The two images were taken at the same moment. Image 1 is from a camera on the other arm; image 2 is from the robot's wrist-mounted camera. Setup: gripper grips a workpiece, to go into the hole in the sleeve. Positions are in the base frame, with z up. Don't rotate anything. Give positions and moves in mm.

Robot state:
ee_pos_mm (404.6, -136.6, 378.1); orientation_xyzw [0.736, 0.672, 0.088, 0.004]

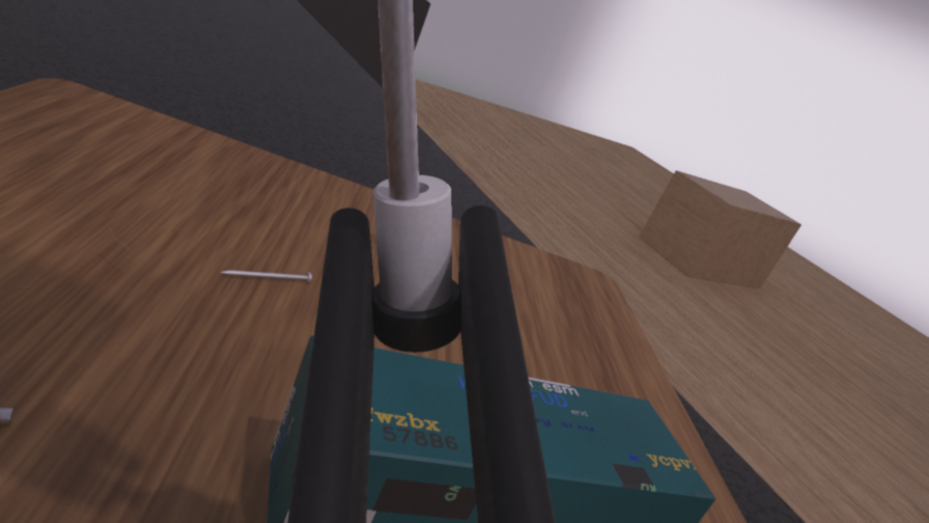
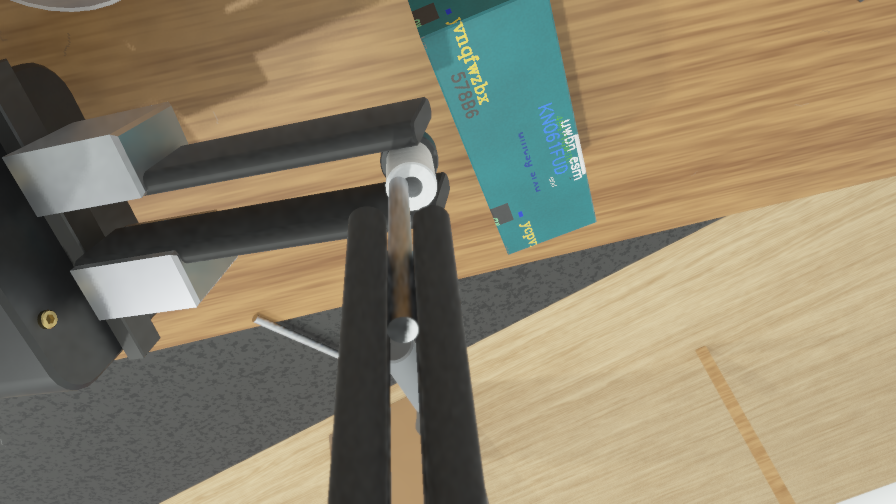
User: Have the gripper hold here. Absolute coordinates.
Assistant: (404.6, -136.6, 378.1)
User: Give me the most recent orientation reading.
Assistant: [0.736, 0.672, 0.088, 0.004]
